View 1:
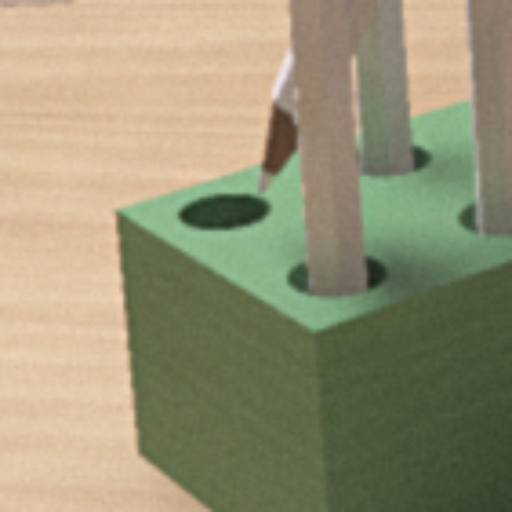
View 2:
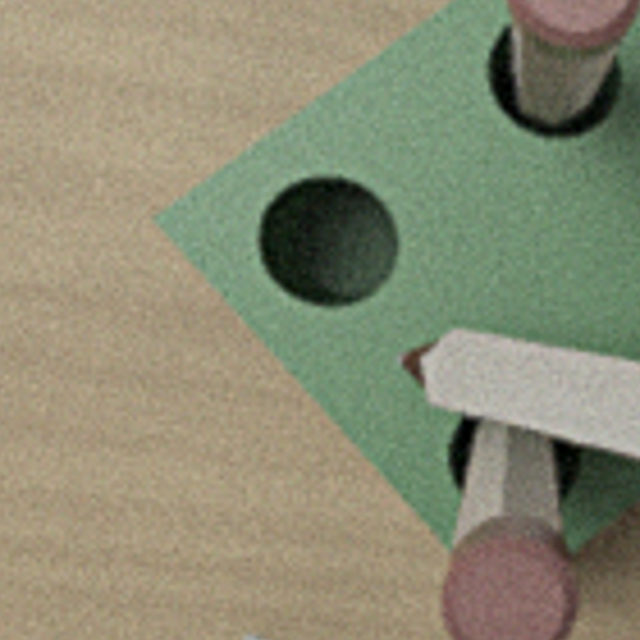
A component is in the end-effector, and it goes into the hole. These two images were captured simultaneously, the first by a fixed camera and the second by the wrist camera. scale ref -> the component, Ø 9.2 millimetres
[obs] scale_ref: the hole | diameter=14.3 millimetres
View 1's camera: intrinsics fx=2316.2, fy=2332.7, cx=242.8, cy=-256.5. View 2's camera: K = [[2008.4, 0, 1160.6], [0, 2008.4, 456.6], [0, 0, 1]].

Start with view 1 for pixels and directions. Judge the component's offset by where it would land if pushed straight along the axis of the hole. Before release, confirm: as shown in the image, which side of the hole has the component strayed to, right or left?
Right

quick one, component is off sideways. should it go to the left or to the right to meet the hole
to the left

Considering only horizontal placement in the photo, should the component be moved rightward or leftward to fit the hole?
It should be moved leftward.

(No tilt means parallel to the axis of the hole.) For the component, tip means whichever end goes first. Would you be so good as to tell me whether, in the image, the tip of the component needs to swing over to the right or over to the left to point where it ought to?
It needs to swing 25.9° over to the right.

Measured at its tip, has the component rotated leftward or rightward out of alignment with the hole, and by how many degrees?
Leftward, 25.9°

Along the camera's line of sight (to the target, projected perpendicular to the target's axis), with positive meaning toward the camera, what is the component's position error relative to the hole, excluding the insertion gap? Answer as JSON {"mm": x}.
{"mm": 13.1}

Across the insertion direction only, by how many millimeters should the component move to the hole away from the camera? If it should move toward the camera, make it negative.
+13.1 mm

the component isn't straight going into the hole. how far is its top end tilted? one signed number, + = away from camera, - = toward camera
-6.6°

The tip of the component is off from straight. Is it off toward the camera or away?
away
